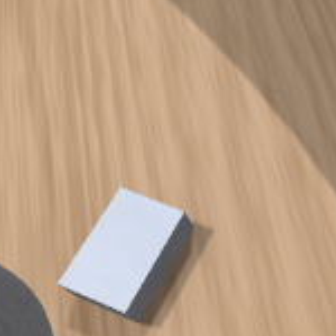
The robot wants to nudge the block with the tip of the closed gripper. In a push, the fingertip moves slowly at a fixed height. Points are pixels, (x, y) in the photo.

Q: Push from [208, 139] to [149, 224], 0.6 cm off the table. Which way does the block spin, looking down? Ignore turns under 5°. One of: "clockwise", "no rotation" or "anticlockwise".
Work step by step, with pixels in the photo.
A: In the photo, it goes mostly down.
The center of mass is at [129, 253].
The push's line passes through the center of mass.
Pushing down, through the center of mass, slides it with almost no turn.
Answer: no rotation
